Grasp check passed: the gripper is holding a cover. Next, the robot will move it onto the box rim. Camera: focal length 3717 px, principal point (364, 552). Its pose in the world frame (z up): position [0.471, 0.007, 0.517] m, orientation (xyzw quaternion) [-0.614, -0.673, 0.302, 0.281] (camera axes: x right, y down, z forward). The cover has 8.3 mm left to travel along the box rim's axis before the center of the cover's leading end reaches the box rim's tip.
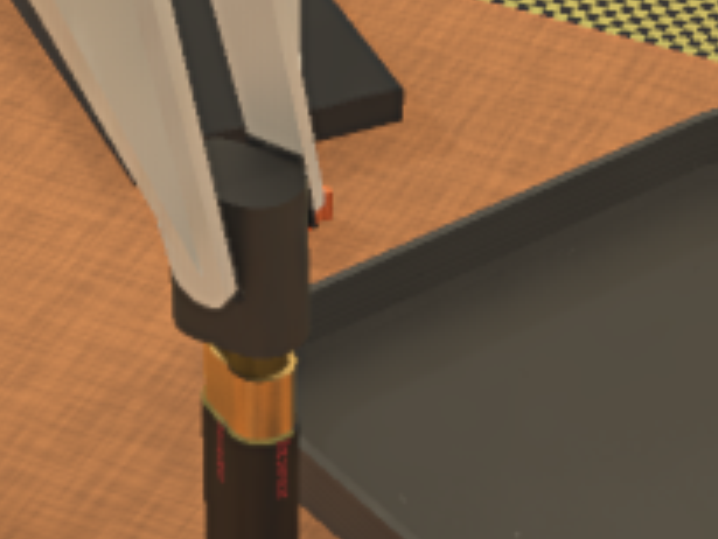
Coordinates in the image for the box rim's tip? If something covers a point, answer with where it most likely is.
(248, 348)
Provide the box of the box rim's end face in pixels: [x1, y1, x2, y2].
[202, 314, 295, 382]
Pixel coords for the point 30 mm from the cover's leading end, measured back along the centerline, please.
(236, 183)
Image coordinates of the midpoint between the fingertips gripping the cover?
(254, 255)
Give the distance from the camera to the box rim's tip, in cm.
66.9 cm
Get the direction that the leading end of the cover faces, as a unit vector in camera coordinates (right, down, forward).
[0.01, 0.77, 0.64]
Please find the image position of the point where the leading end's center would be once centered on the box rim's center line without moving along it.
(248, 311)
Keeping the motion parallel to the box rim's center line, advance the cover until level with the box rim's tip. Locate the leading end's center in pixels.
(242, 360)
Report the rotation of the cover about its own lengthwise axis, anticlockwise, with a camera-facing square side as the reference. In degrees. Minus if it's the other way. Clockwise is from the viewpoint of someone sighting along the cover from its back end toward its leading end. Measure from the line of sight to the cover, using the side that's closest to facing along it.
-32.4
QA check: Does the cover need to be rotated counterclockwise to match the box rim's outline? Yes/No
No
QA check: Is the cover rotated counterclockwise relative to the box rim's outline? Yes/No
Yes
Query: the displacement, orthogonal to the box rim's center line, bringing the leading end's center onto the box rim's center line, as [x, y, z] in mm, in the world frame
[-3.7, 0.8, 0.0]
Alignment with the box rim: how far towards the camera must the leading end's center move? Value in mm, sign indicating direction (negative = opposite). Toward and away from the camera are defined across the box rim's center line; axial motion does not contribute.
-3.6
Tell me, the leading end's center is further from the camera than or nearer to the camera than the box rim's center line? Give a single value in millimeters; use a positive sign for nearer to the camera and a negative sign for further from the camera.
3.6
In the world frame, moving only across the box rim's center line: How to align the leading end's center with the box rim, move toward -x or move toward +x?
-x
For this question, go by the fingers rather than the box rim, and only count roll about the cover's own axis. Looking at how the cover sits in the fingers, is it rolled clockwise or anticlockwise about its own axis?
Anticlockwise
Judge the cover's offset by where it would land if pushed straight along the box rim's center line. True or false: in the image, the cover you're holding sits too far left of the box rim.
True
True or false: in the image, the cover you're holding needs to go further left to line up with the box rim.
False
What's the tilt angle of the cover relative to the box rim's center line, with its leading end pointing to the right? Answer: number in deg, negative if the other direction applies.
0.8
